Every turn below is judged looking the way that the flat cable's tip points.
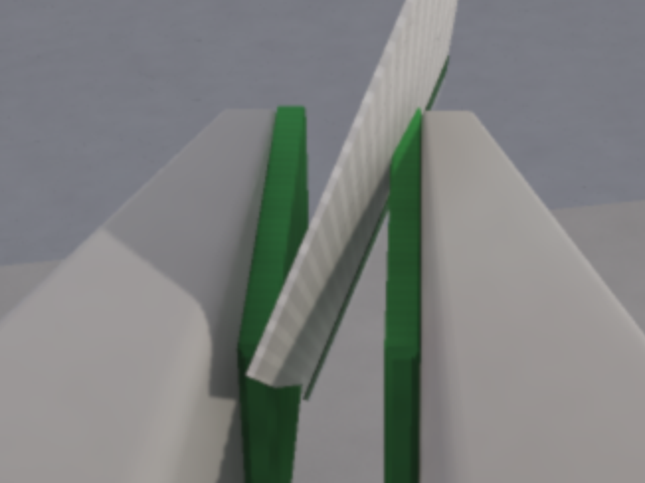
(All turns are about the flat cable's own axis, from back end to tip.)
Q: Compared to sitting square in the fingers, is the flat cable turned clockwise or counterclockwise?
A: Clockwise

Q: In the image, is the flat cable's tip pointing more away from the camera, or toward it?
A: Away

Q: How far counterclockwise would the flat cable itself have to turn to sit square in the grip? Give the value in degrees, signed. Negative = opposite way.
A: 22
